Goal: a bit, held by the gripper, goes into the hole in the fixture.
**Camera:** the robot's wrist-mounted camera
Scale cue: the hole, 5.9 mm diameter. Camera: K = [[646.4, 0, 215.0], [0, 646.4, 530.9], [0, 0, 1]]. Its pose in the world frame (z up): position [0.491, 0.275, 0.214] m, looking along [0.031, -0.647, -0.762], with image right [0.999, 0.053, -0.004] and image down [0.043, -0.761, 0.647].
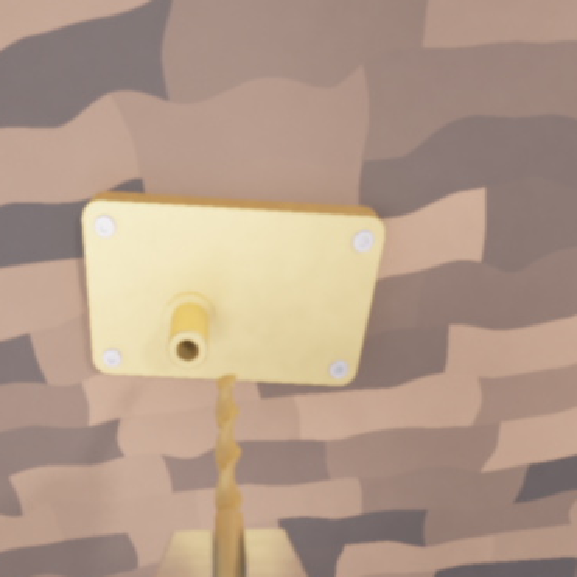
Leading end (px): (226, 378)
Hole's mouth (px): (187, 350)
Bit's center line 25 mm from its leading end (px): (227, 460)
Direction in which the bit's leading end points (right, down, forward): [0.00, -0.75, 0.66]
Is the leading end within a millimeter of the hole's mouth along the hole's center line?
No
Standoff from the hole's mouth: 28.3 mm
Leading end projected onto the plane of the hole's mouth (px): (225, 324)
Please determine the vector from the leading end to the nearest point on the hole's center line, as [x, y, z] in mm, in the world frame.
[-9.1, -7.3, 0.0]
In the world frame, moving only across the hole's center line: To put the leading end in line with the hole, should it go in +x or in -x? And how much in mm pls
9.1 mm -x
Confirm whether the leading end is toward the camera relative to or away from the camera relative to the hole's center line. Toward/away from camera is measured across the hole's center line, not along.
Toward
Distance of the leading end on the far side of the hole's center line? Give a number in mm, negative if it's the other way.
-7.2
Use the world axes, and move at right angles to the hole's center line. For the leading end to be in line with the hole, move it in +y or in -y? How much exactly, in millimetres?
7.3 mm -y
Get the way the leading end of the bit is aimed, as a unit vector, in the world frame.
[-0.01, 0.15, -0.99]
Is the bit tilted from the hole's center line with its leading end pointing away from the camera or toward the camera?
Toward
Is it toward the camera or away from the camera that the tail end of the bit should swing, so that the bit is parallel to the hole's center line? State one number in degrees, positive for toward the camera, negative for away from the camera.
8
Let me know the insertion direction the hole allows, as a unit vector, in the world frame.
[0.00, 0.00, -1.00]
